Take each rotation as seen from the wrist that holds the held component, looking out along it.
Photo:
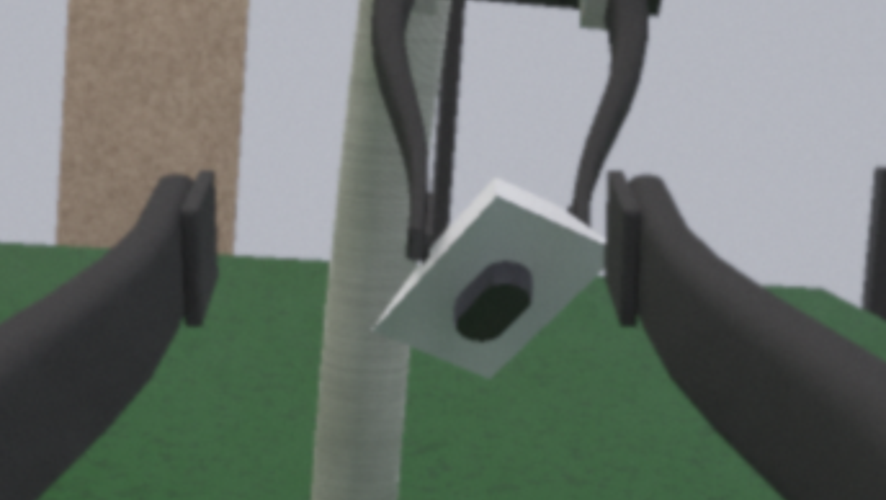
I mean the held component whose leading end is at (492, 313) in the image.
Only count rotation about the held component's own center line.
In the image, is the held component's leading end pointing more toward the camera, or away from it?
toward
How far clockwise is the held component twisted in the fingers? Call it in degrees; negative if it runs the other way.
-27
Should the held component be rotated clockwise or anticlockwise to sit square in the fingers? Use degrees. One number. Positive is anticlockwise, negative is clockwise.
-27
